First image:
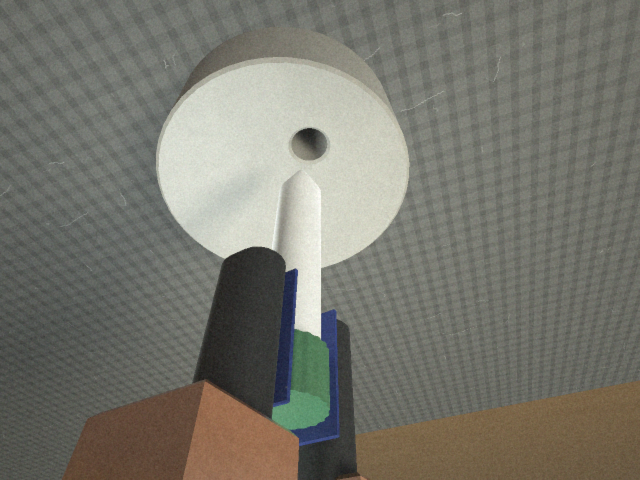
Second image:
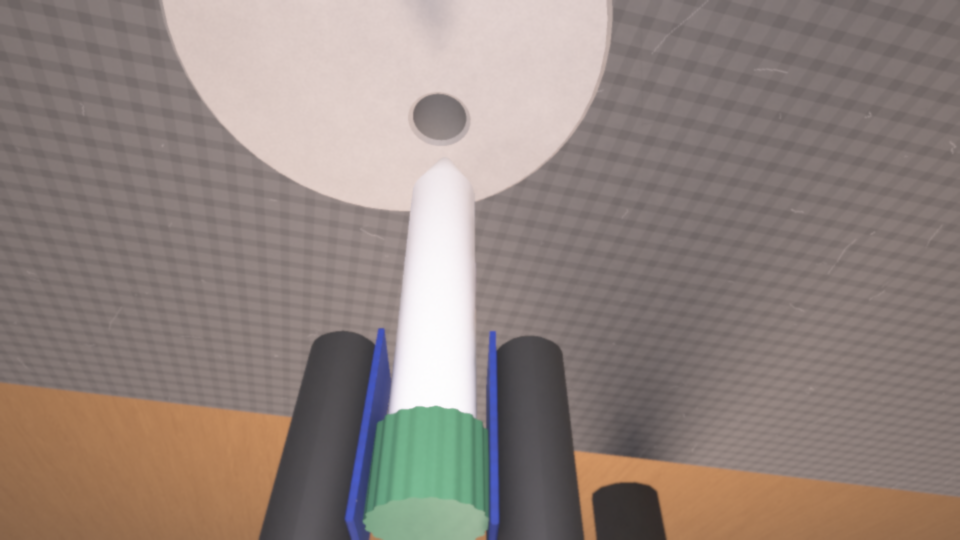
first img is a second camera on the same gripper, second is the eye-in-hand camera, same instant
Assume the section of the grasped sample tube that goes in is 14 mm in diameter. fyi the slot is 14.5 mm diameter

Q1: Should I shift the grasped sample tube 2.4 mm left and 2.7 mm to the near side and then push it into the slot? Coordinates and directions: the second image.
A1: No. That move goes the wrong way. Swing the grasped sample tube's tail end 3° to the far side, pivoting on its tip. Move the grasped sample tube 2.4 mm left and 2.7 mm to the far side. Then push it straight in.
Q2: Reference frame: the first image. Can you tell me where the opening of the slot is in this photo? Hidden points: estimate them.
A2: [309, 146]
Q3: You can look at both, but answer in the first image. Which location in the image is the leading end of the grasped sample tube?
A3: [301, 174]
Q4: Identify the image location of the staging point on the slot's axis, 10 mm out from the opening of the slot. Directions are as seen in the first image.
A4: [310, 159]
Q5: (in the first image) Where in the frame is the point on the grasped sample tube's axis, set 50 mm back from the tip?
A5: [294, 277]
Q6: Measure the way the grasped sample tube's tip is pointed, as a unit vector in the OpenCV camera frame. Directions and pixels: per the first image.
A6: [0.00, -0.67, 0.74]
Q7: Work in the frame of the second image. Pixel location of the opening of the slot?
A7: [439, 120]
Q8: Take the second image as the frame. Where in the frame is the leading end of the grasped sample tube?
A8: [445, 163]
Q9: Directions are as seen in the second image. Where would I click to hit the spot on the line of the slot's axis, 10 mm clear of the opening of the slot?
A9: [437, 142]
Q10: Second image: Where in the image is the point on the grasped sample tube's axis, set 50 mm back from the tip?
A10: [437, 323]
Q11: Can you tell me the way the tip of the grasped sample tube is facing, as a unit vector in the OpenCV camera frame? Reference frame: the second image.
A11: [-0.01, -0.71, 0.71]
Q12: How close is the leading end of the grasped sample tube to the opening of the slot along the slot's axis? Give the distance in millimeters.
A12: 21.9 mm
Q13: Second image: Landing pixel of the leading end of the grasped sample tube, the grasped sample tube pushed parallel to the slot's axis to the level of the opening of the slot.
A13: [449, 112]
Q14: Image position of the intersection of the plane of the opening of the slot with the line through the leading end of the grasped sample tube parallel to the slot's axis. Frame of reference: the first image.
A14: [300, 144]
